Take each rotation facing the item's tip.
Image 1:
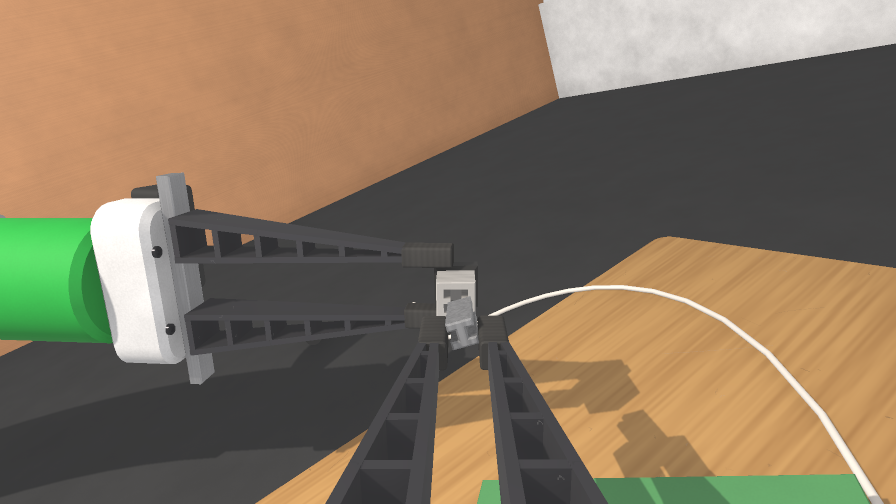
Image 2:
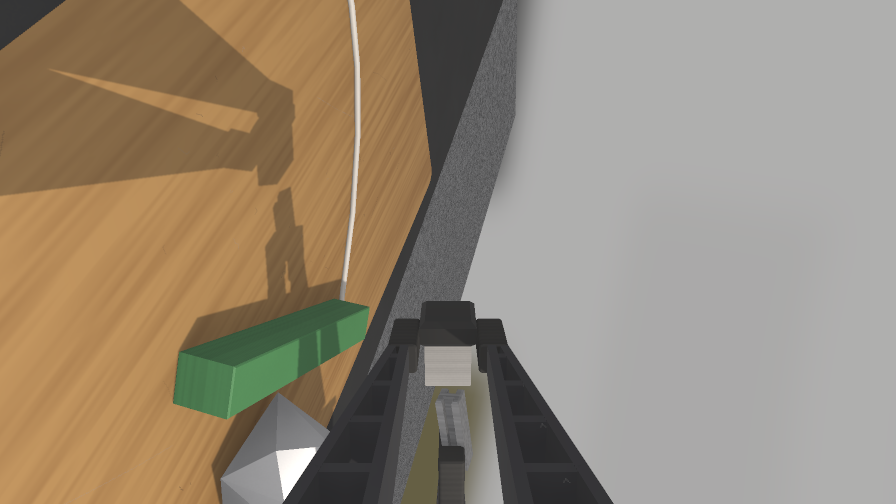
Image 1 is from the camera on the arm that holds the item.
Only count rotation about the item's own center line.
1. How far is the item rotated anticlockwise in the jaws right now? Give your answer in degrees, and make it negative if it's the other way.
-16

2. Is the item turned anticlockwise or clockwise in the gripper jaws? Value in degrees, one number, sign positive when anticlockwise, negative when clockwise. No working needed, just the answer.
-16
